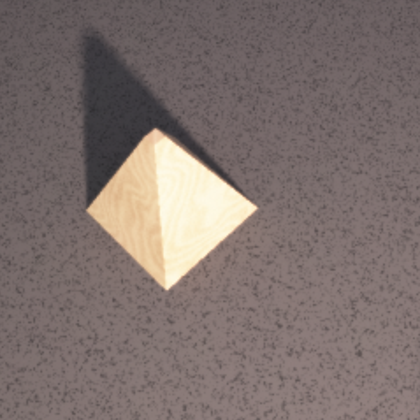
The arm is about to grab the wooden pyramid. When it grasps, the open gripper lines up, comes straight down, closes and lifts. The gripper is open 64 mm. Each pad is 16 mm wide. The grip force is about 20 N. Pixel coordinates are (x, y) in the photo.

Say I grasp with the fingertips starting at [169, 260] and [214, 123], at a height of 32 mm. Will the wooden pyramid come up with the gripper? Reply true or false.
false
